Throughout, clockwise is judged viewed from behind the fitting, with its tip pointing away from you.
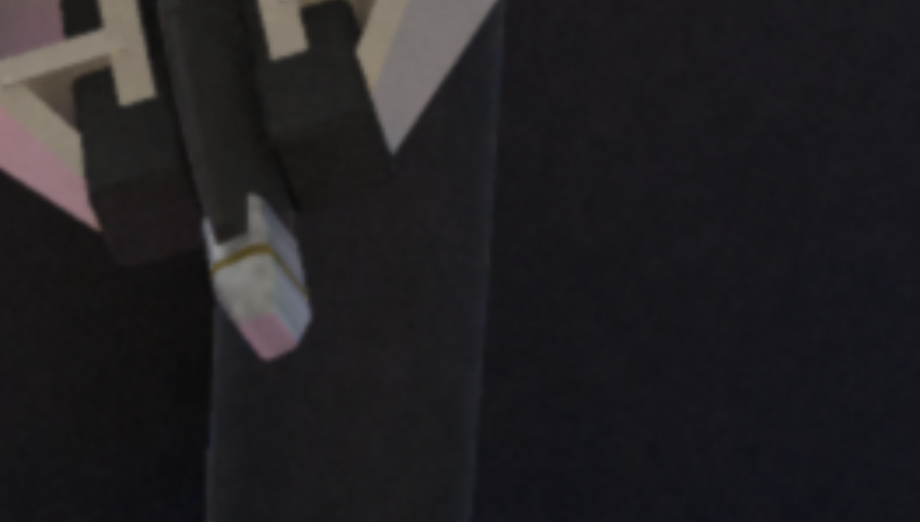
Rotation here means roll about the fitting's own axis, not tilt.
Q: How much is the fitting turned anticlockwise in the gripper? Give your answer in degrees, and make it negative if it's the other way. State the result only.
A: -12
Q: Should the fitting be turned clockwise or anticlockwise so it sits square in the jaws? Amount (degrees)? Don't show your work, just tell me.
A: 12 degrees anticlockwise
